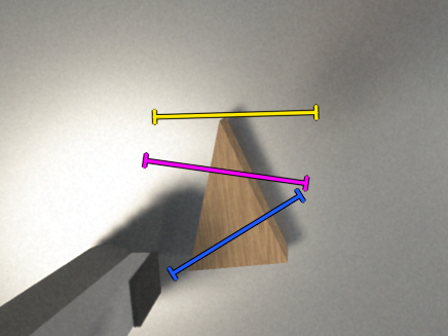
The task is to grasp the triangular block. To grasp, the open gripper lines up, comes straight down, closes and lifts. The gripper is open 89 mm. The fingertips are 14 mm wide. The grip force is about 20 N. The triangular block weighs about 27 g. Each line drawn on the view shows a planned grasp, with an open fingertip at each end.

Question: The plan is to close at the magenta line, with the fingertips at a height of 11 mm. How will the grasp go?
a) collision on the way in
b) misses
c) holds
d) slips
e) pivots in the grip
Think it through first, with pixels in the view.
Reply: Open fingertips: (145, 160) and (306, 183)
Way in: clear.
The fingers overlap it by 10 mm from their tips.
Width at the pads: 25 mm
Once gripped, the pads press on it about 20° from head-on.
Weight: about 27 g
Center of mass: (234, 214), 24 mm horizontally from the middle of where it's gripped
The pads can hold that.
Answer: c
